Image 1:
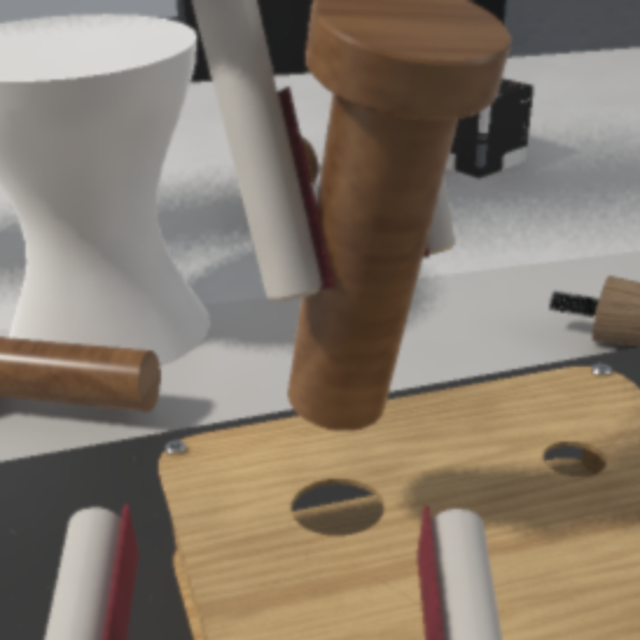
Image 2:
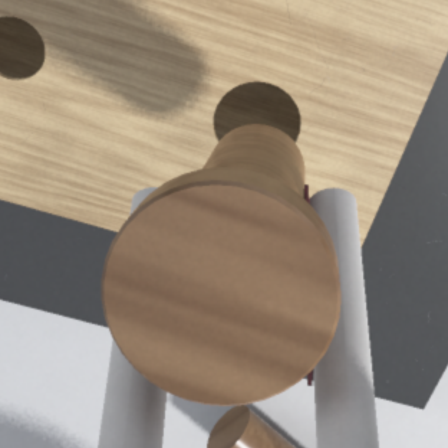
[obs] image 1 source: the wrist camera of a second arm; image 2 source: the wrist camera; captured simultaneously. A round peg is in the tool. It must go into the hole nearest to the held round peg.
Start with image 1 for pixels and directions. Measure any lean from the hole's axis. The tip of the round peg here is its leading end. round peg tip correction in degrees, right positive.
10
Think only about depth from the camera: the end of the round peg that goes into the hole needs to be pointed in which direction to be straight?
Toward the camera
